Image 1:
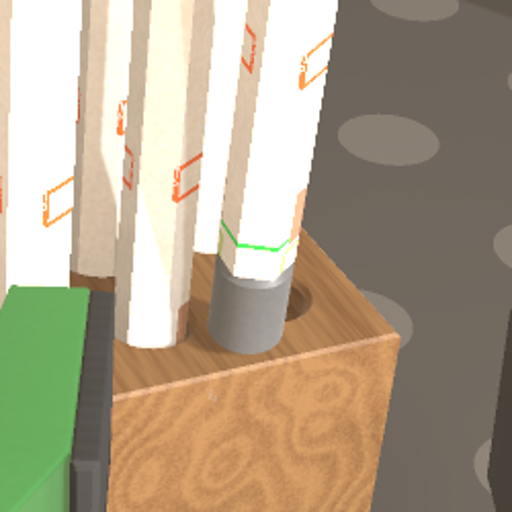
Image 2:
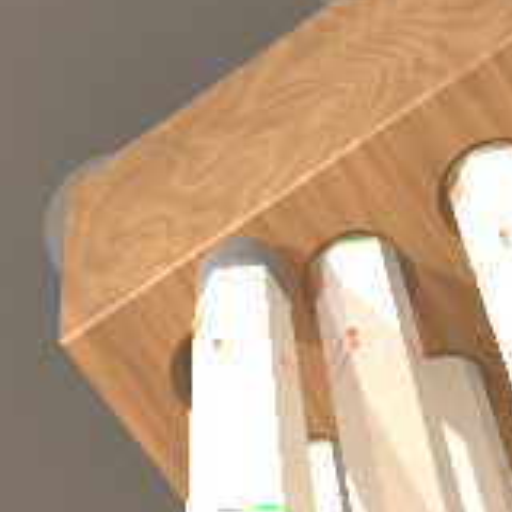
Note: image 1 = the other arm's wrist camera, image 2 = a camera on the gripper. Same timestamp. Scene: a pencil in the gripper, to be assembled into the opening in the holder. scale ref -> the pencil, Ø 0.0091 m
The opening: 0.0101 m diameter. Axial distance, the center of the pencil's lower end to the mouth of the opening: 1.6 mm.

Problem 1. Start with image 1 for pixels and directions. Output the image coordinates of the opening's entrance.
(266, 295)
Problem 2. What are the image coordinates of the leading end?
(244, 332)
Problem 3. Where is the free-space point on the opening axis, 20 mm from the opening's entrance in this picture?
(283, 159)
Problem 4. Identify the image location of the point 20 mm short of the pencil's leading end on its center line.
(262, 209)
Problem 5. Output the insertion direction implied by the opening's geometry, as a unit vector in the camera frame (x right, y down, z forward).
[-0.03, 0.81, 0.59]
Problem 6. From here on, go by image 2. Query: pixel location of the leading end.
(241, 278)
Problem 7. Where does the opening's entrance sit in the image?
(226, 371)
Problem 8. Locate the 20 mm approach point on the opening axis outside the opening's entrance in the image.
(233, 455)
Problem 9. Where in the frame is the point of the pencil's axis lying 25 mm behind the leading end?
(243, 338)
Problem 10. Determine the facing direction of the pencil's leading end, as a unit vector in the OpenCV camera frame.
[0.11, -0.36, 0.93]
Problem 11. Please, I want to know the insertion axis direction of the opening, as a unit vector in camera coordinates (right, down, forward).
[0.07, -0.50, 0.86]
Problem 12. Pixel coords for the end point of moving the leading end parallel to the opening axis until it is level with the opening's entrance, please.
(240, 272)
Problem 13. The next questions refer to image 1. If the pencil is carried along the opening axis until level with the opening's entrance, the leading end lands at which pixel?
(243, 343)
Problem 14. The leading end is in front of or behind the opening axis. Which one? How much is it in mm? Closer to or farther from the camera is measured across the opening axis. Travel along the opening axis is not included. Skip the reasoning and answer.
10.7 mm in front
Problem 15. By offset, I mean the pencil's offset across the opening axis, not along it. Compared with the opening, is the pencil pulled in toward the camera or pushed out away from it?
Pulled in
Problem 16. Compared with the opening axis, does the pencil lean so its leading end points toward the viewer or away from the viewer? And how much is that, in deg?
9 degrees away
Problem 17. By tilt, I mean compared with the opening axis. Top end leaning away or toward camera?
toward
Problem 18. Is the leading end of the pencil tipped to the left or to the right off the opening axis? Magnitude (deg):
1 degree left
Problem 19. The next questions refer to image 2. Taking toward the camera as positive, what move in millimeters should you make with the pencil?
-10.6 mm
